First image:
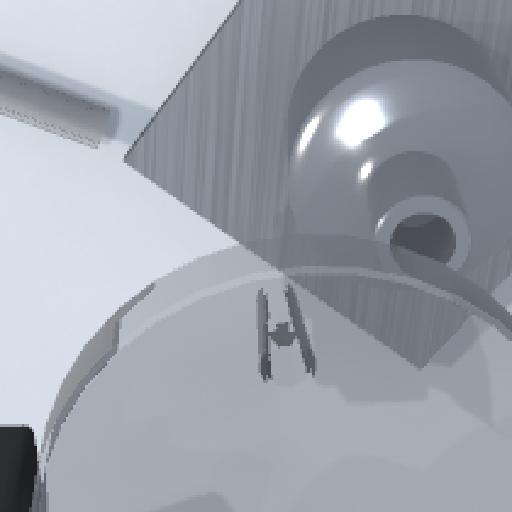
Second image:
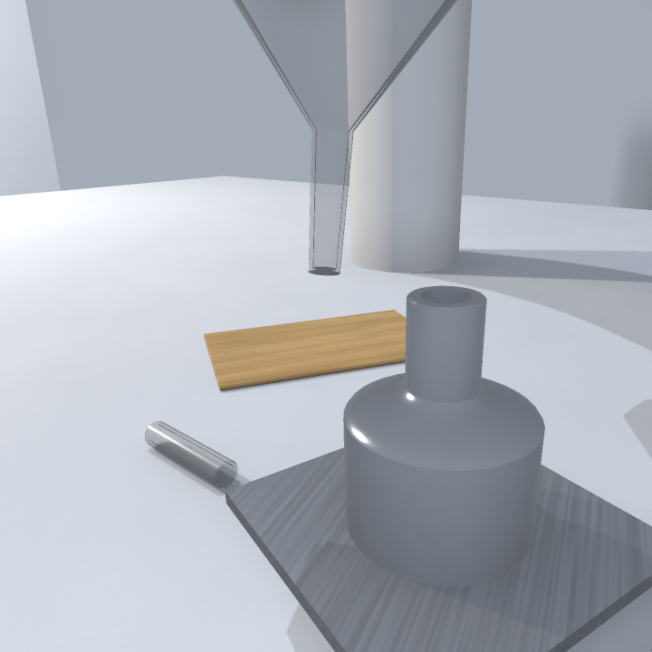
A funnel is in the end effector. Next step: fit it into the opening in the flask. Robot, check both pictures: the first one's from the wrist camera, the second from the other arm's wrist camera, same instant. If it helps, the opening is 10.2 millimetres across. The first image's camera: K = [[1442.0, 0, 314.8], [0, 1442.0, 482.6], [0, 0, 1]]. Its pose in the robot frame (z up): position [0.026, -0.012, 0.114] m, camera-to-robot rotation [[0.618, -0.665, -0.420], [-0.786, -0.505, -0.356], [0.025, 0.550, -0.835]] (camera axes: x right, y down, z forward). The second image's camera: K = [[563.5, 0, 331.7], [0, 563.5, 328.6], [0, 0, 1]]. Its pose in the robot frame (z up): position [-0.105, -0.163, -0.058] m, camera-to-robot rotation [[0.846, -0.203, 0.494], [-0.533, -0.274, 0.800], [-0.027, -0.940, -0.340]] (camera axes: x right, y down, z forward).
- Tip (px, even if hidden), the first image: [276, 299]
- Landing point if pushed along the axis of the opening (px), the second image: [325, 297]
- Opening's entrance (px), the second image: [446, 295]
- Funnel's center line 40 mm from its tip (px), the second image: [337, 45]

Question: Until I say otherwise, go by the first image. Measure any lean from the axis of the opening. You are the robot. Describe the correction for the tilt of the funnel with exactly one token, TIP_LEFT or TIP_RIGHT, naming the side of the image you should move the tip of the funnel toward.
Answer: TIP_RIGHT

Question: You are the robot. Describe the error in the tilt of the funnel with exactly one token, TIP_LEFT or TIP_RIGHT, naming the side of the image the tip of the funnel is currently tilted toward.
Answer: TIP_LEFT
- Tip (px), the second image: [324, 272]
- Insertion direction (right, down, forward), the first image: [-0.02, -0.55, 0.83]

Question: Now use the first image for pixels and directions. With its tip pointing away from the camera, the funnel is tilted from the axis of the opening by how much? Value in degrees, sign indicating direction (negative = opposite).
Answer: 5

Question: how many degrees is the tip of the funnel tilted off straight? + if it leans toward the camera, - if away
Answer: -5°
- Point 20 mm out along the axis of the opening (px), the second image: [450, 190]
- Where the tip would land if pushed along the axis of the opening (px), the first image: [276, 285]
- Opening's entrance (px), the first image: [423, 243]
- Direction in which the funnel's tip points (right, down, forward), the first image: [-0.08, -0.46, 0.88]

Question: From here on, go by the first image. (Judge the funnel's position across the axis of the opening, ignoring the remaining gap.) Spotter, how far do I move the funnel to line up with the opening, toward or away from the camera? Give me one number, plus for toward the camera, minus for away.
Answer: +4.3 mm

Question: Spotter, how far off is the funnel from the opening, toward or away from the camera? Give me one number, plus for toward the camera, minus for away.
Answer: -4.3 mm
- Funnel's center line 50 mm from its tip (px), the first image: [300, 443]
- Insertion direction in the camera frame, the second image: [0.03, 0.94, 0.34]
